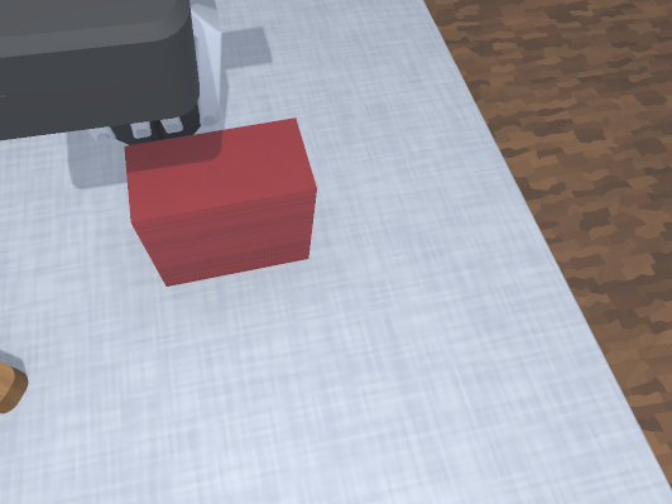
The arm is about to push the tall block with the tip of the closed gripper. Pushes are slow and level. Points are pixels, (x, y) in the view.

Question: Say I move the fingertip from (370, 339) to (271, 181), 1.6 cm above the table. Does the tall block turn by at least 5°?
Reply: Yes.
